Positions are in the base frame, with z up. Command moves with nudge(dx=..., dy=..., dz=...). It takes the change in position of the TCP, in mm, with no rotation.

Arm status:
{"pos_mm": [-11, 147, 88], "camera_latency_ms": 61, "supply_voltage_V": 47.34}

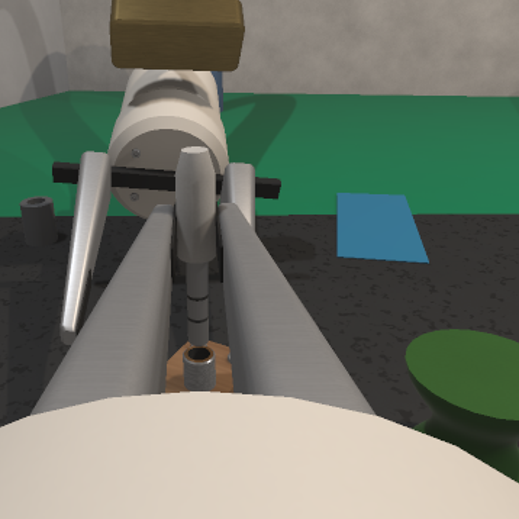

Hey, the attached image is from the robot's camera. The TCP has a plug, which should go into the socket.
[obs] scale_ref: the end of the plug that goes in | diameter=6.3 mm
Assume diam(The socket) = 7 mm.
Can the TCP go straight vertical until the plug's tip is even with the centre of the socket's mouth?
nudge(dx=0, dy=0, dz=-4)
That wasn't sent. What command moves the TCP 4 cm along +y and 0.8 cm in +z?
nudge(dx=0, dy=40, dz=8)
